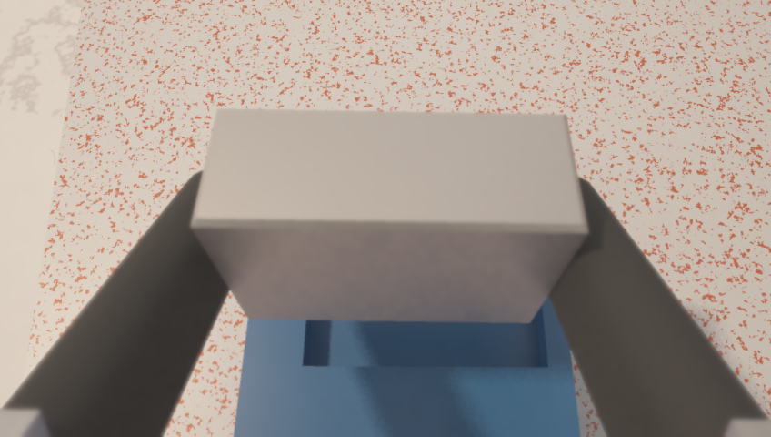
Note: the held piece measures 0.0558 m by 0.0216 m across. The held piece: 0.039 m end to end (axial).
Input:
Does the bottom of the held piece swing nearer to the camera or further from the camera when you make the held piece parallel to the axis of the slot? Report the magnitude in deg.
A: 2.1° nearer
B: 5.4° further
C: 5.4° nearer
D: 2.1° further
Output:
B
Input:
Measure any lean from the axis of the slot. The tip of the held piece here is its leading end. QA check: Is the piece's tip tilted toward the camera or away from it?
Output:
The tip is tilted 5.4° toward the camera.
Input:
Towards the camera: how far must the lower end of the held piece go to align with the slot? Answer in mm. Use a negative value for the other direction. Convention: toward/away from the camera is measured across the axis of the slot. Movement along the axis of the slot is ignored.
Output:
2.7
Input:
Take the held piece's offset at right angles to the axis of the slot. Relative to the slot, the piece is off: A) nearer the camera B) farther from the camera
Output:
B
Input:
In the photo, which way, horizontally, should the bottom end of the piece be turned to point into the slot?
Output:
Right
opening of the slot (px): [423, 315]
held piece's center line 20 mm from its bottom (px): [390, 226]
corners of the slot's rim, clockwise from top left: [310, 268], [538, 268], [548, 367], [302, 366]
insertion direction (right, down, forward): [0.04, 0.42, 0.91]
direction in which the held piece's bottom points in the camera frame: [-0.01, 0.50, 0.86]
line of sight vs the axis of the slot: 14.6°
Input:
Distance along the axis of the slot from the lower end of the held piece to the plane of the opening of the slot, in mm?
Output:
Hard to tell from nearly end-on: roughly 19 to 35 mm. A look from the side would settle it.
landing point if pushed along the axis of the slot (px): [394, 306]
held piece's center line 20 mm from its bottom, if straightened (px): [384, 236]
